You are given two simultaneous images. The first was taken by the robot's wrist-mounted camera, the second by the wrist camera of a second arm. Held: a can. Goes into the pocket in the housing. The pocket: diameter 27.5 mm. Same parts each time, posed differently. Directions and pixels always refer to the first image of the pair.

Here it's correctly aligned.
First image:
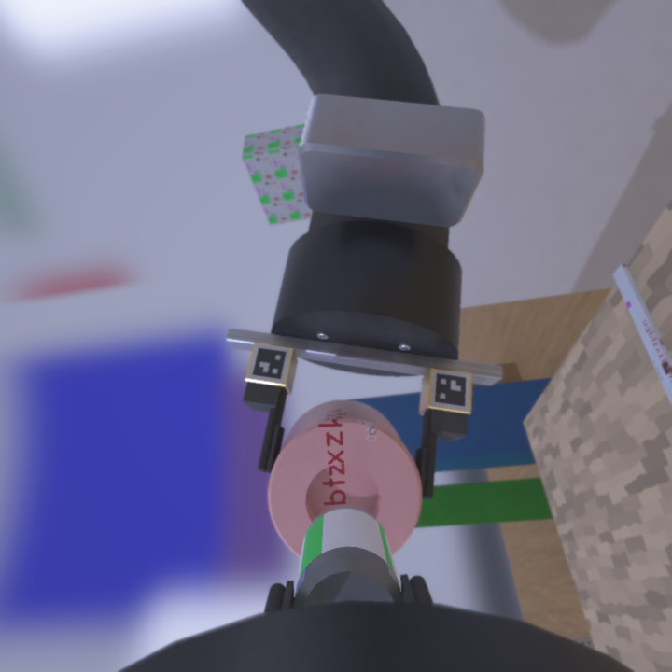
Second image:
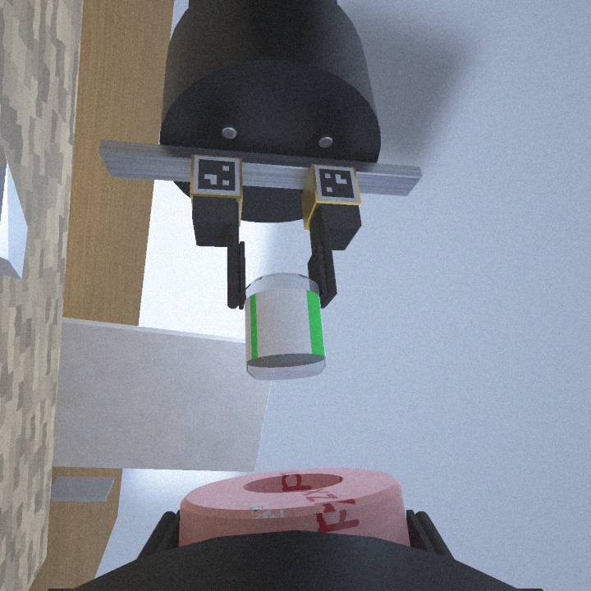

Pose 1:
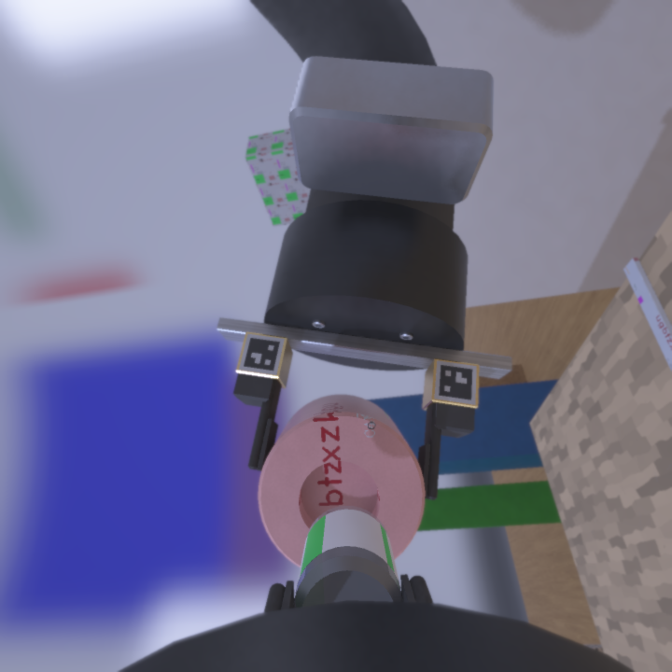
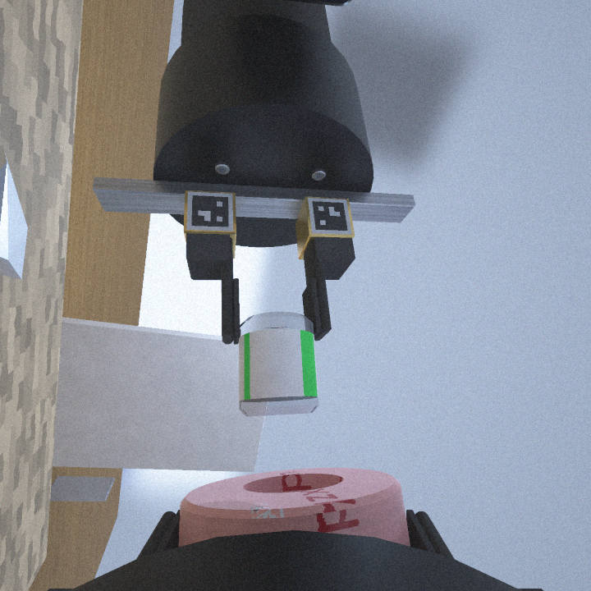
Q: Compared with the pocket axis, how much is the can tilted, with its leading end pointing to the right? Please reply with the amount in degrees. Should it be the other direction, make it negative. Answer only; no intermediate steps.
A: 1
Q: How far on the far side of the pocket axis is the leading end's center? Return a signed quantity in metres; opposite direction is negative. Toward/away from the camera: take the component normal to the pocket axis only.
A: 0.005
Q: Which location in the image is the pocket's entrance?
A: (339, 501)

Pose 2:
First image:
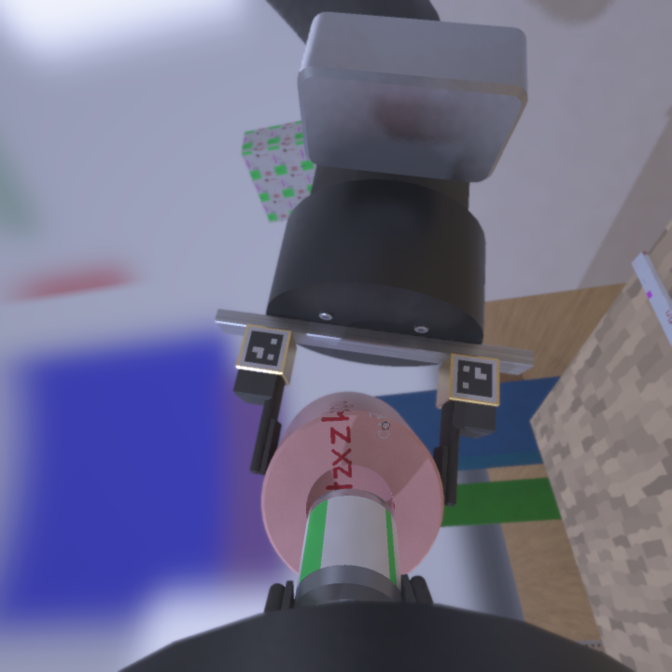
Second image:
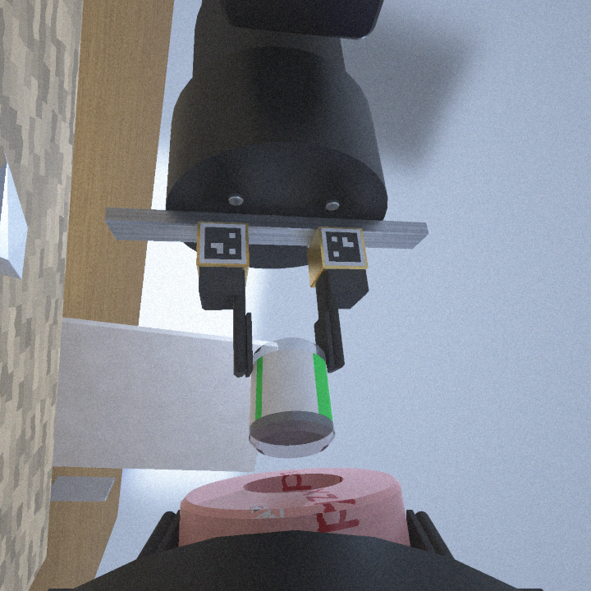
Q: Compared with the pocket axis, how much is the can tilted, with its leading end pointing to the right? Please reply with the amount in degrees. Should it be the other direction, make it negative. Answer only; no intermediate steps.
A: 6
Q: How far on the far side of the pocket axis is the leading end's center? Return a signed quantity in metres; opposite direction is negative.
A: -0.002
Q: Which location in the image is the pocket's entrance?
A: (350, 509)

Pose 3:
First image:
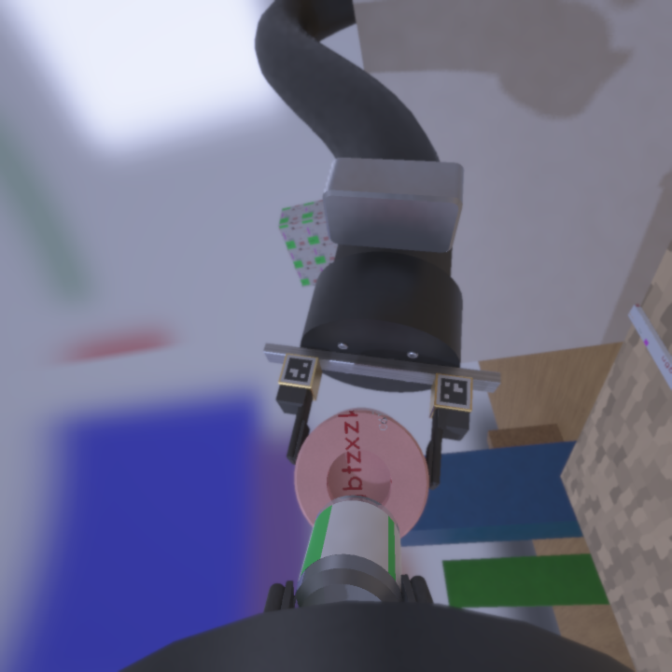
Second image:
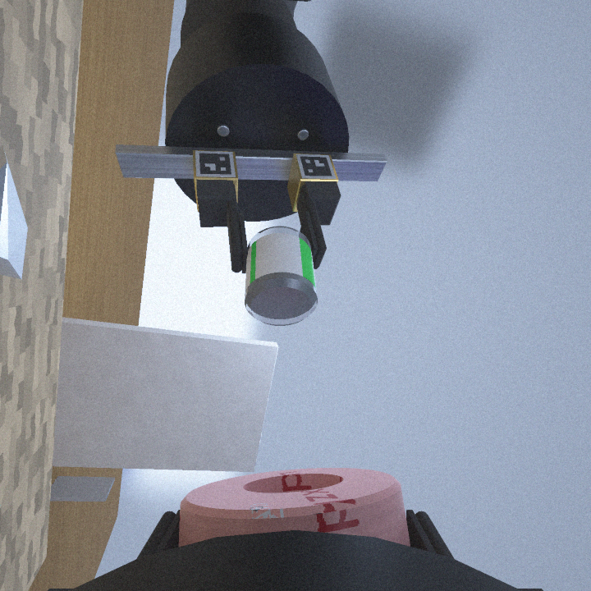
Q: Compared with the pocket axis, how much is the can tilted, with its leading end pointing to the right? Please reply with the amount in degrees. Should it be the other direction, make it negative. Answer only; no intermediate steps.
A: 3
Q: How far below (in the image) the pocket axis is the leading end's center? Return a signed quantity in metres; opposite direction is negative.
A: 0.002
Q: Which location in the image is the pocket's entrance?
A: (358, 483)
